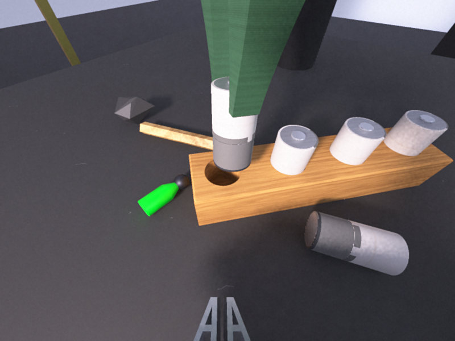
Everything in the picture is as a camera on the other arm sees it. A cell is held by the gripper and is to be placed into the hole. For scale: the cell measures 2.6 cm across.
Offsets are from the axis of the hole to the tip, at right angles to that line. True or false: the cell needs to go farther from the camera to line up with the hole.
False

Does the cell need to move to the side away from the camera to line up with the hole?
No

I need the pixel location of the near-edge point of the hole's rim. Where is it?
(221, 185)

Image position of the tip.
(232, 159)

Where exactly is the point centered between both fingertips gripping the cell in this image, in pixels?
(233, 103)

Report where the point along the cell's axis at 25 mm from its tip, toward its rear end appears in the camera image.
(233, 127)

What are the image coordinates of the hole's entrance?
(222, 170)

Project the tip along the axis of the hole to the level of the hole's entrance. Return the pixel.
(231, 168)

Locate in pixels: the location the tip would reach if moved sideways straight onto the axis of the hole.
(222, 162)

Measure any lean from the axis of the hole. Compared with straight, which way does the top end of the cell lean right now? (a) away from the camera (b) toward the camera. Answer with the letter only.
a
